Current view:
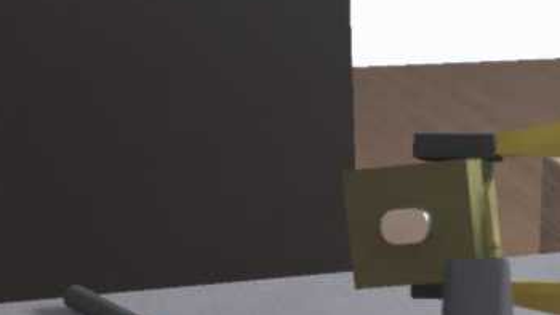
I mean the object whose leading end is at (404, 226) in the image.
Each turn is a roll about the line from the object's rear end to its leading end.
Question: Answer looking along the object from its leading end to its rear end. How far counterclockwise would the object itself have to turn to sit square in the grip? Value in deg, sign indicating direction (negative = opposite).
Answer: -6.1
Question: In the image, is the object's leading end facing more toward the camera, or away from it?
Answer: Toward
